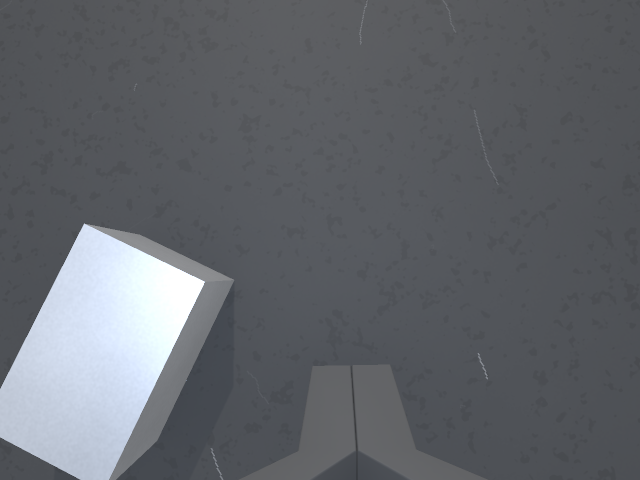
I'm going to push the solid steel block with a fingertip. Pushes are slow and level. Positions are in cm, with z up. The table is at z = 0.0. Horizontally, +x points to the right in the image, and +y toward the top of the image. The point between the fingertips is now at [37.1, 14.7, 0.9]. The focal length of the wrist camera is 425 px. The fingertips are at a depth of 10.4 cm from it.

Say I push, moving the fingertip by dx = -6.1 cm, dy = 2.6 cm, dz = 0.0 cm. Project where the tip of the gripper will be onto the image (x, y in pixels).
[112, 284]

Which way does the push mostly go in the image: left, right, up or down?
left

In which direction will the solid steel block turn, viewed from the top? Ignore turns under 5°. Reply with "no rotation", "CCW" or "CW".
CCW
